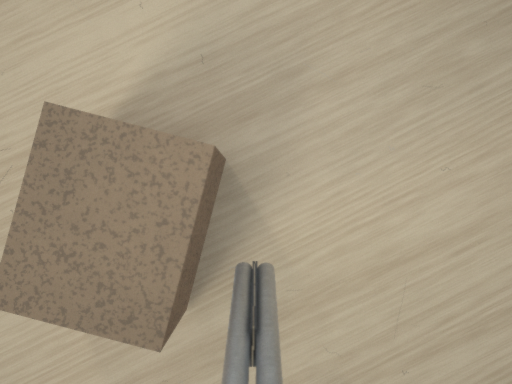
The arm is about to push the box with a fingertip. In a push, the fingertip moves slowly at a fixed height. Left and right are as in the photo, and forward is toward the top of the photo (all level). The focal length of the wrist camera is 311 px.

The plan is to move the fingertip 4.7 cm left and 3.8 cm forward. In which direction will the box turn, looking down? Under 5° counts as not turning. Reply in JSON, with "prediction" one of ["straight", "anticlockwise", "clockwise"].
{"prediction": "anticlockwise"}
